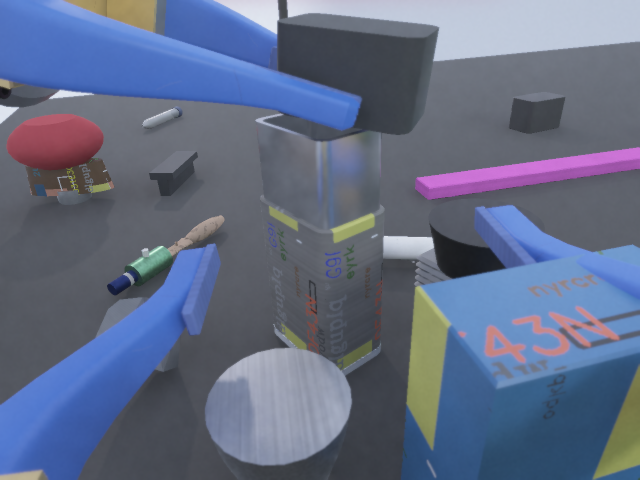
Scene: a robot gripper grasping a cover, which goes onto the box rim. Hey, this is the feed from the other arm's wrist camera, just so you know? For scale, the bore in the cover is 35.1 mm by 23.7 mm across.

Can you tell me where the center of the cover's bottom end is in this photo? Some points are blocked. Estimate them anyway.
(351, 111)
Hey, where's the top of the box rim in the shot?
(316, 122)
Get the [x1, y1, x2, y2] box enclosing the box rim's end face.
[251, 106, 387, 143]
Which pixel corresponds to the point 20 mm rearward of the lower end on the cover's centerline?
(358, 33)
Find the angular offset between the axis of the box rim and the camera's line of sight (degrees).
76 degrees
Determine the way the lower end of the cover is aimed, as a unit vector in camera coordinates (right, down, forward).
[-0.05, 0.84, 0.54]
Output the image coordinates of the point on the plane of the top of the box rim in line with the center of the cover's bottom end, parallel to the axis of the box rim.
(351, 123)
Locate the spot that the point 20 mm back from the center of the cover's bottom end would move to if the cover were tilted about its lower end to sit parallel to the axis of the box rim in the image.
(351, 32)
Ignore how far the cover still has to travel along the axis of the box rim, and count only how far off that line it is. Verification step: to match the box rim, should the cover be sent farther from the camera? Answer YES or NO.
YES
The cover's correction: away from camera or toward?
Away from the camera.
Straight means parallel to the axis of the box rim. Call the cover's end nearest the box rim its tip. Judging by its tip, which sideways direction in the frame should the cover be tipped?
Right
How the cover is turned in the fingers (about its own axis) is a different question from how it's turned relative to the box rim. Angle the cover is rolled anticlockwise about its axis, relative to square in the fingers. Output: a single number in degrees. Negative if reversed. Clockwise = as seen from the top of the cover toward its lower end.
-11
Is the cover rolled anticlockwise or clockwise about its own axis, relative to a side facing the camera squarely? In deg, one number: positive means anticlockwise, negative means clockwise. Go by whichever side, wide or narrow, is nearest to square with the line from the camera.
-17
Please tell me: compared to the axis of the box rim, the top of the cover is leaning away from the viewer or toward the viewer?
Toward
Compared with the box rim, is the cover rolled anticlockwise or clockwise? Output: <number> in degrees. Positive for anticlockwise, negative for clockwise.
30
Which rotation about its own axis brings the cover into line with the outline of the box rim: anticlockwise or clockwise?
Clockwise
